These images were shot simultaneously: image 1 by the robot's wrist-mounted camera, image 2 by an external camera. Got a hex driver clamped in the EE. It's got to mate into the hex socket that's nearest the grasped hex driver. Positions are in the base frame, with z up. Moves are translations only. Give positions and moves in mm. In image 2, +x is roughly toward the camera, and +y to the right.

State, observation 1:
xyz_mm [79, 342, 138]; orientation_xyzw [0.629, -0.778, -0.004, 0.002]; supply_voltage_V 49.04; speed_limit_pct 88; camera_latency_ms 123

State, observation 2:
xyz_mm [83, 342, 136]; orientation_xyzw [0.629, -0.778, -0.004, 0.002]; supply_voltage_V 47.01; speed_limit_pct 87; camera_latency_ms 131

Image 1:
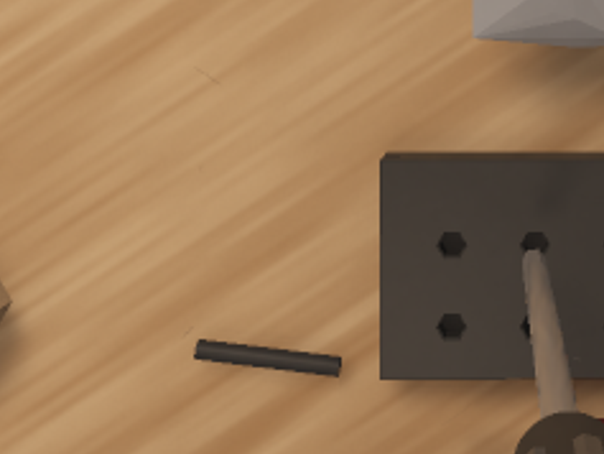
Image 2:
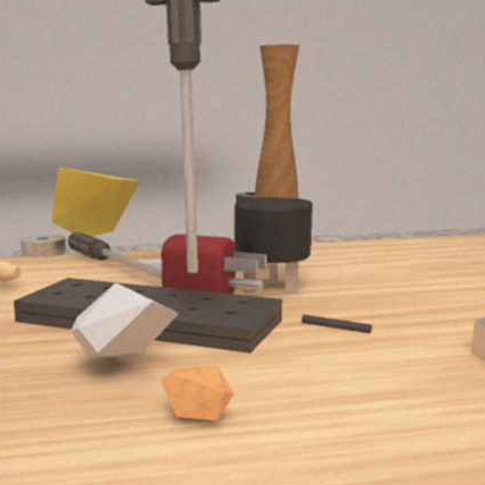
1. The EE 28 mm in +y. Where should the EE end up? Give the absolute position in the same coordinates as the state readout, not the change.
[83, 370, 136]
